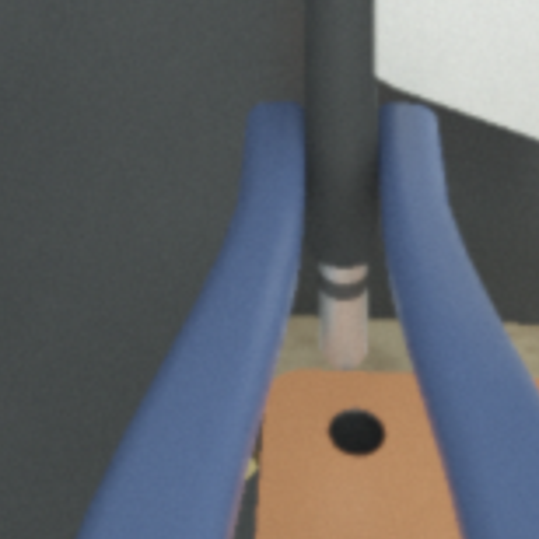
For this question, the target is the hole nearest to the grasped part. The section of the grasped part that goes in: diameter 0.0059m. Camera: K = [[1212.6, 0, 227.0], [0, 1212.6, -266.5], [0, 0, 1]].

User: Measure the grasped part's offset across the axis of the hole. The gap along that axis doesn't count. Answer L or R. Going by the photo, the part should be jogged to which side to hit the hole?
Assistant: R
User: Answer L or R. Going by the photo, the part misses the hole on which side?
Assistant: L
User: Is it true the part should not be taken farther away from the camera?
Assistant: Yes
